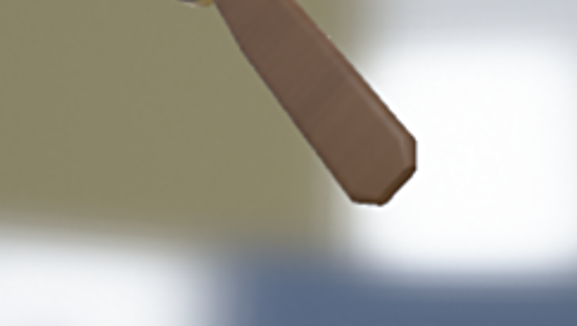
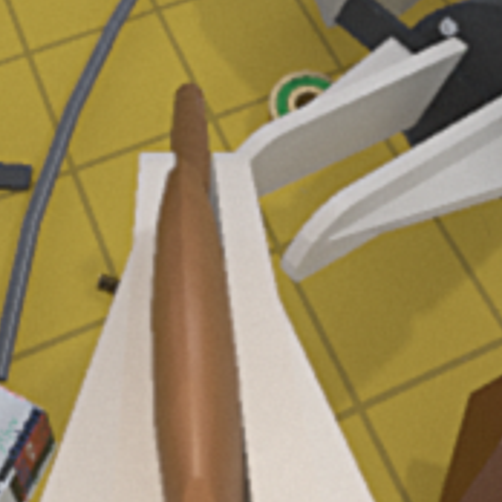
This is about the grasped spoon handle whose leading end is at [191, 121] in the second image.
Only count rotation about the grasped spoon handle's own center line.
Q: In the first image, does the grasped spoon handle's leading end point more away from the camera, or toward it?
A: toward

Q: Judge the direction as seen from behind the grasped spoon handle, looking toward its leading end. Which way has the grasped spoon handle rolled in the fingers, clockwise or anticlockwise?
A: anticlockwise

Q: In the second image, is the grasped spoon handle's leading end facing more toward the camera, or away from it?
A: away

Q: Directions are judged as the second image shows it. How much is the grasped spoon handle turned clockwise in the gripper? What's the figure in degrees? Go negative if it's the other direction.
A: -4
